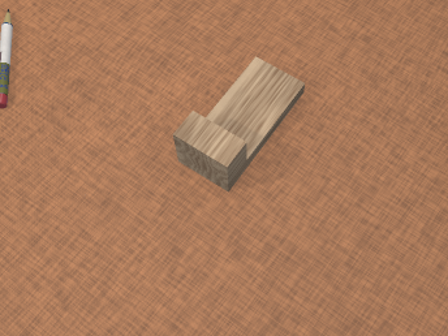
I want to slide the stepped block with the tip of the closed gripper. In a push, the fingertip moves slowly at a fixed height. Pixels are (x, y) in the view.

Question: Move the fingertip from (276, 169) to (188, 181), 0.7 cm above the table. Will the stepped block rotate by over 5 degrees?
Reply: Yes.
